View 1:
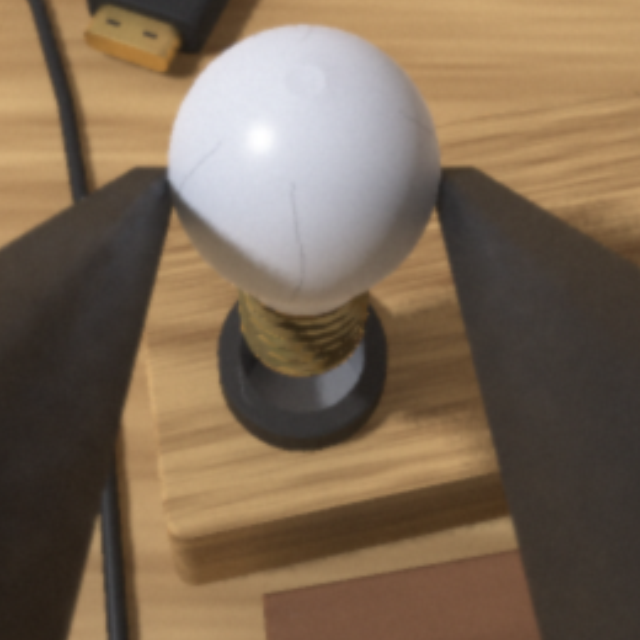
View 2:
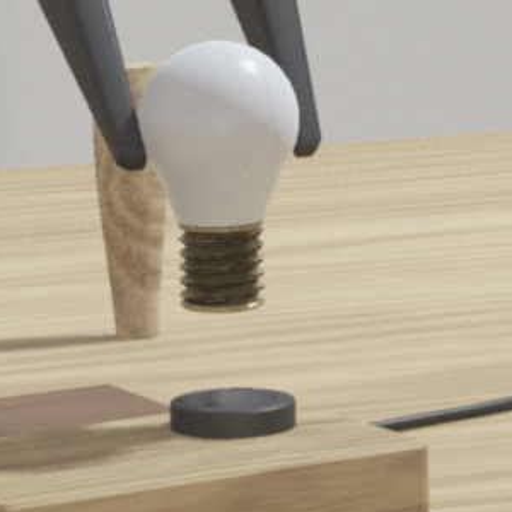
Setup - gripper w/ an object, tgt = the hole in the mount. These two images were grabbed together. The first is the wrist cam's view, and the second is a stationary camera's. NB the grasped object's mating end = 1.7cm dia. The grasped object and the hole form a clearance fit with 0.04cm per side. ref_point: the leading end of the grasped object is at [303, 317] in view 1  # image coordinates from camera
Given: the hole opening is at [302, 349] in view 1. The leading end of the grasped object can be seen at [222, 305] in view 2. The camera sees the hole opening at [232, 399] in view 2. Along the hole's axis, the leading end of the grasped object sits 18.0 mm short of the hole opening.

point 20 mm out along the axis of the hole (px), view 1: [302, 282]
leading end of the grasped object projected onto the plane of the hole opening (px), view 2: [225, 396]
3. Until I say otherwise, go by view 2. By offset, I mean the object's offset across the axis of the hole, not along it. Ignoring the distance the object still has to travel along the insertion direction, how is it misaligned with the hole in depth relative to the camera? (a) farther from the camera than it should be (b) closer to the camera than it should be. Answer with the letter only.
a
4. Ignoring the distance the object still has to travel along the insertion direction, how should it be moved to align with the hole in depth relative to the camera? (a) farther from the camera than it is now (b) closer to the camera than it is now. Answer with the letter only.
b
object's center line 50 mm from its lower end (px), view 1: [304, 88]
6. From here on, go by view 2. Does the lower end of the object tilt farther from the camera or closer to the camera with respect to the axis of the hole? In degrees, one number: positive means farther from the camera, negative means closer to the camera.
2
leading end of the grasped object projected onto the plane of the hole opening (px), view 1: [303, 375]
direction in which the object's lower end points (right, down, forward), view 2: [0.05, 0.97, 0.23]
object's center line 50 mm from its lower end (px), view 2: [216, 48]
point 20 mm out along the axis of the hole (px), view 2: [229, 298]
